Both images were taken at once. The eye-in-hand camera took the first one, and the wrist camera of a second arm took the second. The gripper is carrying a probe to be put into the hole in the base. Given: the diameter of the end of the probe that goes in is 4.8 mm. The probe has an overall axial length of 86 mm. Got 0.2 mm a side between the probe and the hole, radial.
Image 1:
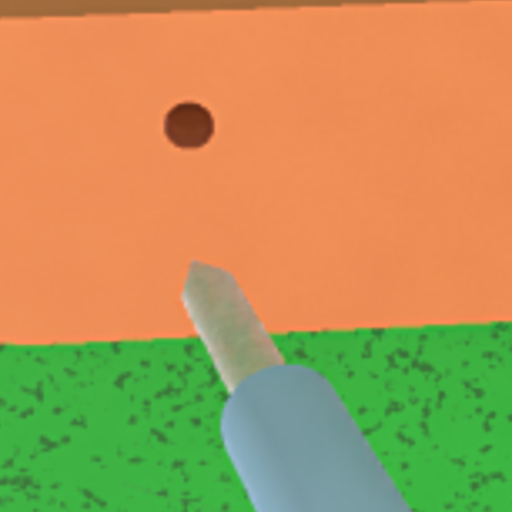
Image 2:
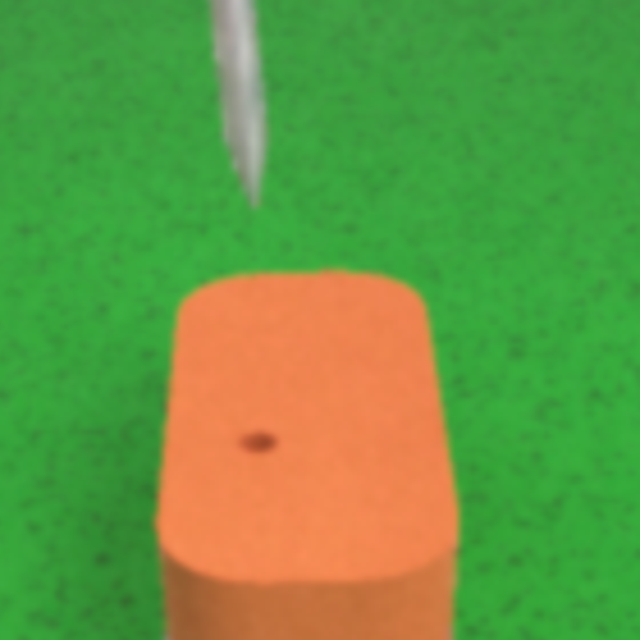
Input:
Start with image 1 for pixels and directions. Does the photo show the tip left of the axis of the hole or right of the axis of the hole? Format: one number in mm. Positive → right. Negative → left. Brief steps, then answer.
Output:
Tip at (194, 263), hole at (189, 126)
Gap along the axis ≈ 30.7 mm
Pushed straight in, it lands at (191, 131)
Its miss has a component of 2.5 px right
Scale that way ≈ 9.9 px/mm
Offset = 2.5 / 9.9 = 0.3 mm
So: 0.3
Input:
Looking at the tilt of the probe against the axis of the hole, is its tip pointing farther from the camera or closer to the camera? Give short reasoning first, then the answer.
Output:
Tip at (194, 263)
30 mm back along its center line: (273, 406)
If it were straight, that would be at (197, 441)
The difference has a component of 29.7 px closer to the camera
At about 11.66 px/mm, that's 29.7 / 11.66 = 2.5 mm
Its tail end leans asin(2.5 / 30) = 5° that way, so its tip points farther from the camera
So: farther
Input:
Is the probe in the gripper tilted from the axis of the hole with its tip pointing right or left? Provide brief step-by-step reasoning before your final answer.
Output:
Tip at (194, 263)
30 mm back along its center line: (273, 406)
If it were straight, that would be at (197, 441)
The difference has a component of 76.5 px right
At about 13.59 px/mm, that's 76.5 / 13.59 = 5.6 mm
Its tail end leans asin(5.6 / 30) = 11° that way, so its tip points left
So: left
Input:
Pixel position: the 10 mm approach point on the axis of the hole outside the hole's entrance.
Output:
(189, 164)
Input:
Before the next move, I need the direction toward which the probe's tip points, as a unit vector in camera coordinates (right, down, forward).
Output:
[-0.27, -0.41, 0.87]
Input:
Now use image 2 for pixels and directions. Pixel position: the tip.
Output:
(253, 207)
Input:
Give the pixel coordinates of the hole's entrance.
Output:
(258, 442)
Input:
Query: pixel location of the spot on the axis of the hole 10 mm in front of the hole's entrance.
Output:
(255, 372)
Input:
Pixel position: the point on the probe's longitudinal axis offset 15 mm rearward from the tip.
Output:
(238, 67)
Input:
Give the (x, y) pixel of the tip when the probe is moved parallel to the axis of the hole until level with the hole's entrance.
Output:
(262, 441)
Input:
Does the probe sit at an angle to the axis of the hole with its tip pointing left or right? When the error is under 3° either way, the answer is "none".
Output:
right
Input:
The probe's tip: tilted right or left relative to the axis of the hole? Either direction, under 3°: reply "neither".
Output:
right
